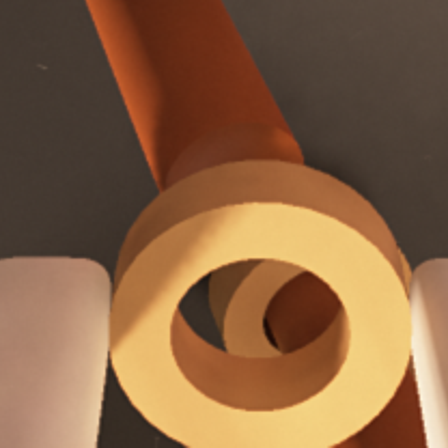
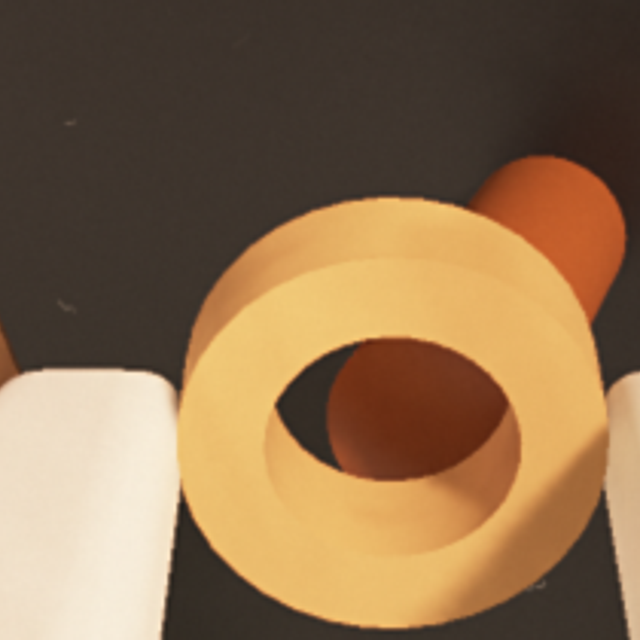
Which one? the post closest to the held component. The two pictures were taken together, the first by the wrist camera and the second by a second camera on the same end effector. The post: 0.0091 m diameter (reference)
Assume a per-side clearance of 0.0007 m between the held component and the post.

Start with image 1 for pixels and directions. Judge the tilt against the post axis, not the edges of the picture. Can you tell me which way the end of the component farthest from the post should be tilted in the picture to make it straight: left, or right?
Right

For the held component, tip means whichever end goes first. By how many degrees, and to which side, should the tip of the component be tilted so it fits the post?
12° to the left

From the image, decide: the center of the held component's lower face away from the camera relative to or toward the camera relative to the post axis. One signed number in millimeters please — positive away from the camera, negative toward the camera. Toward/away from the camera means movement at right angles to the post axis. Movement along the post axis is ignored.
4.2

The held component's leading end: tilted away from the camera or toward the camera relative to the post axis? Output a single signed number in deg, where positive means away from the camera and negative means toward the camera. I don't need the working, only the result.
14

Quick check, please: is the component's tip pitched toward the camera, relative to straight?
No
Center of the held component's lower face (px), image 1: [259, 285]
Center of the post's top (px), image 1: [234, 182]
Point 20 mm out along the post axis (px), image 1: [342, 418]
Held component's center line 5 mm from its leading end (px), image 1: [260, 333]
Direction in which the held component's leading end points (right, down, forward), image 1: [0.00, -0.34, 0.94]
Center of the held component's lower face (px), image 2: [391, 378]
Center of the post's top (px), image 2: [422, 429]
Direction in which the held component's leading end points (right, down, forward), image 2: [0.00, -0.34, 0.94]
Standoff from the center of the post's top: 4.8 mm
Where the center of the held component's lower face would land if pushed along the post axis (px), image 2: [419, 337]
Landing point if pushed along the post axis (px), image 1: [237, 236]
